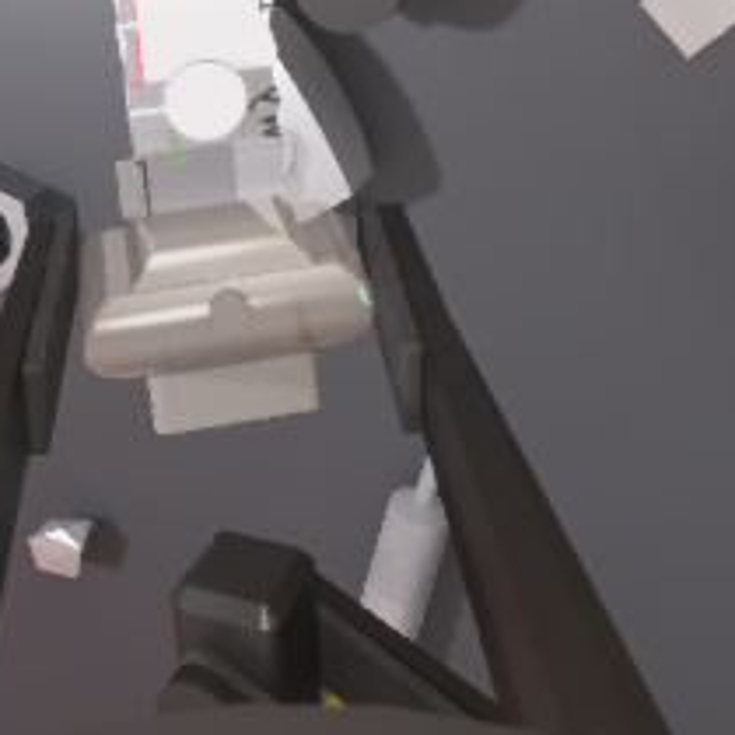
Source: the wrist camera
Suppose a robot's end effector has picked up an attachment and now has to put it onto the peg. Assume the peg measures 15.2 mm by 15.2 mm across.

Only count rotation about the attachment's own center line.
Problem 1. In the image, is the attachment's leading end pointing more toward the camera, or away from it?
Away
